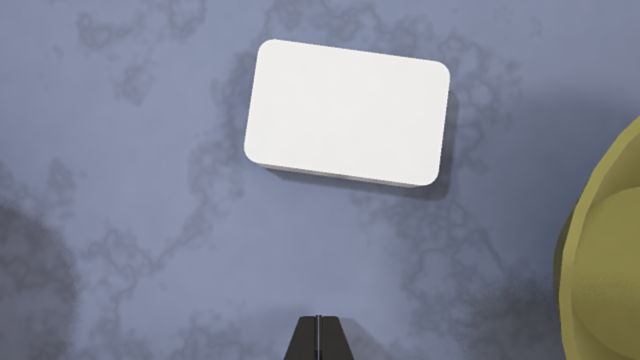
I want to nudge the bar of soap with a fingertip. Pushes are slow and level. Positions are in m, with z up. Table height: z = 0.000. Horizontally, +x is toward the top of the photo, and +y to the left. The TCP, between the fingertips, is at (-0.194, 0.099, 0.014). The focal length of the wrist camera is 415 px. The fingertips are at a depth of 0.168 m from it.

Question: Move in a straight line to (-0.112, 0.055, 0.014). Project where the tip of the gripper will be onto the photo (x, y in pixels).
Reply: (425, 121)

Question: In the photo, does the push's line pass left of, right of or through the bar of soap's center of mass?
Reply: Right of it

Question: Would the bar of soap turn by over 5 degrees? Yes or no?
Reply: Yes
